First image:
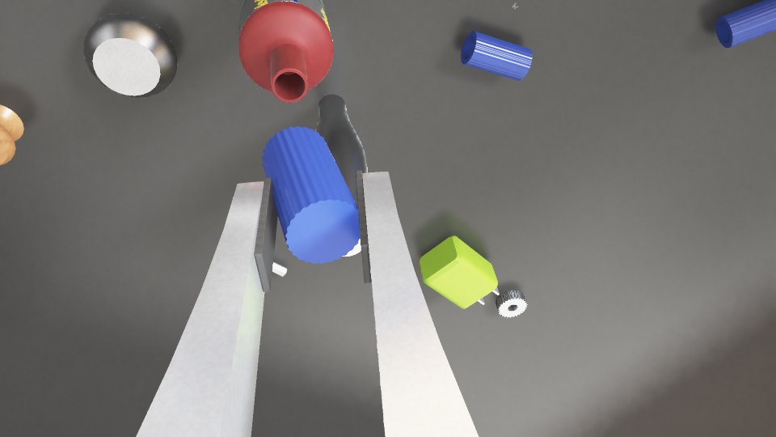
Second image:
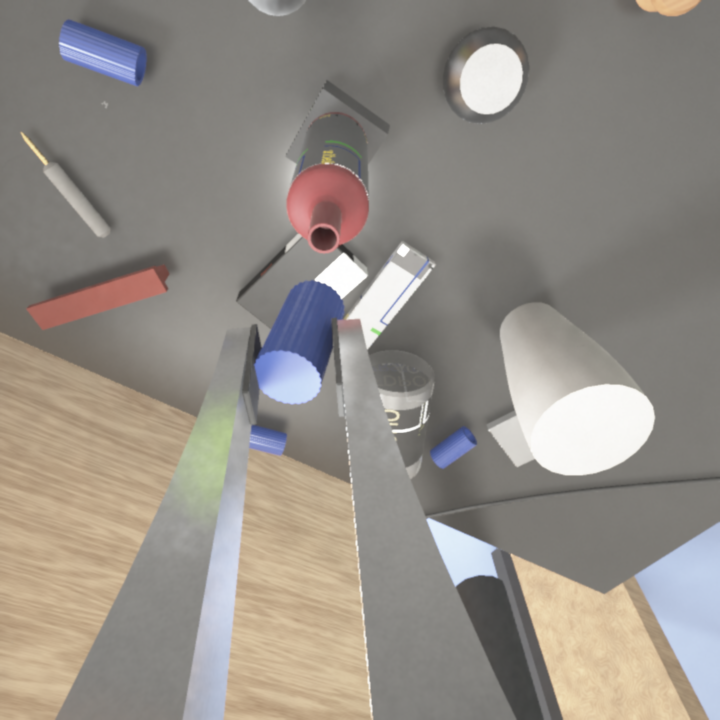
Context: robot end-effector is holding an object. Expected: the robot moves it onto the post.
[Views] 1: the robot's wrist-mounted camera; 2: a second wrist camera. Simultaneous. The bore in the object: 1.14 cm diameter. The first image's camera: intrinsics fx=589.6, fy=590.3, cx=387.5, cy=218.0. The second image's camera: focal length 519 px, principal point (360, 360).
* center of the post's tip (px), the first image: (289, 86)
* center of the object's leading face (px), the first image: (295, 156)
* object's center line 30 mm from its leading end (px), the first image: (324, 230)
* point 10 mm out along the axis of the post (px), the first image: (291, 101)
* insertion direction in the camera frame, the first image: [-0.17, -0.61, 0.78]
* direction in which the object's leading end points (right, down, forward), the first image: [-0.31, -0.58, 0.75]
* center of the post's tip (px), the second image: (323, 238)
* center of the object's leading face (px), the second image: (315, 305)
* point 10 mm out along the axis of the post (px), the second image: (321, 252)
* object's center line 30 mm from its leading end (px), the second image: (287, 376)
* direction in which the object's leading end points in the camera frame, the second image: [0.15, -0.62, 0.77]
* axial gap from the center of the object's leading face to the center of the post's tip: 40.4 mm
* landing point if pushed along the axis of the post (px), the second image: (324, 240)
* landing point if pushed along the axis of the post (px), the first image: (289, 84)
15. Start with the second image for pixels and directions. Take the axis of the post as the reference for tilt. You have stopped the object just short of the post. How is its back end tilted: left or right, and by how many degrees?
Left, 8°
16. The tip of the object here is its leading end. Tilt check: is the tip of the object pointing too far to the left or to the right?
right
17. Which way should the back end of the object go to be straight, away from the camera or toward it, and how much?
Toward the camera, 2 degrees.
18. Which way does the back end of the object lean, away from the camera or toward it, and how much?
Away from the camera, 2 degrees.
